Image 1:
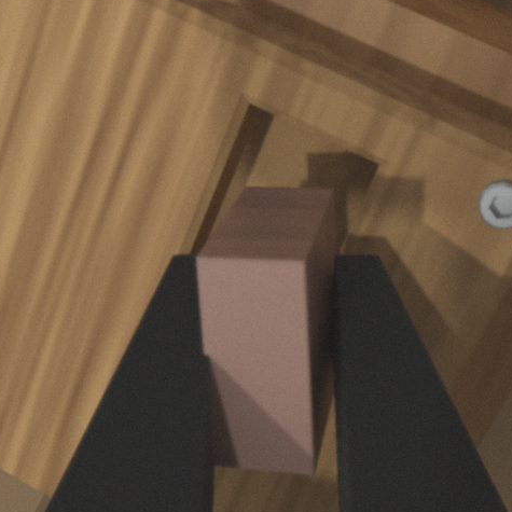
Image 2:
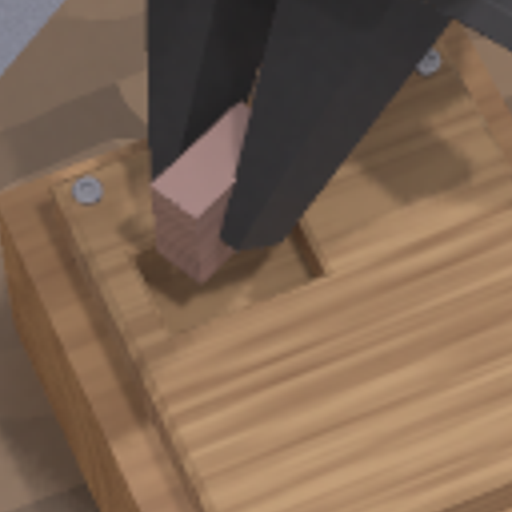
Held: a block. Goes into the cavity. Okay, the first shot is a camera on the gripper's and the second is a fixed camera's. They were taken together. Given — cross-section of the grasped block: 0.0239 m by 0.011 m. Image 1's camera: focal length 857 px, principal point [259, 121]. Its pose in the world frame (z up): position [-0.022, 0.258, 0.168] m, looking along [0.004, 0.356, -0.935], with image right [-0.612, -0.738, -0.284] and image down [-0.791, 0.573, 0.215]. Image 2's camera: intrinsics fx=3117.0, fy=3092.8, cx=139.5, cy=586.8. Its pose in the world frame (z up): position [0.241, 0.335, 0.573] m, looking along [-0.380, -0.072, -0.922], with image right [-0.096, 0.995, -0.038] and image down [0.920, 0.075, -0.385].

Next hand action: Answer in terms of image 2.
Tilt the block's rear end 4° toward the camera, pivoting on its leading end. Roll it 25° clockwise, as seen from its rear end. Move the block 5 mm toward the camera. Then slide it straight in.
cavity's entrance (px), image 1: [266, 240]
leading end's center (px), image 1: [293, 277]
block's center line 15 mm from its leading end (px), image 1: [269, 335]
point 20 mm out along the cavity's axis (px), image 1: [215, 304]
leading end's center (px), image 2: [223, 227]
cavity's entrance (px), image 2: [228, 261]
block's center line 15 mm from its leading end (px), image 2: [219, 181]
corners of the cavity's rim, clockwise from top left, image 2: [131, 252], [285, 193], [325, 271], [170, 331]
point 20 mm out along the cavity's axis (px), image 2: [227, 208]
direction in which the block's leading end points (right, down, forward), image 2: [0.07, 0.45, 0.89]
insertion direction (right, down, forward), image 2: [0.04, 0.38, 0.92]
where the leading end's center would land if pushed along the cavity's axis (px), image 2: [223, 235]
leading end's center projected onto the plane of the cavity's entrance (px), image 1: [300, 267]
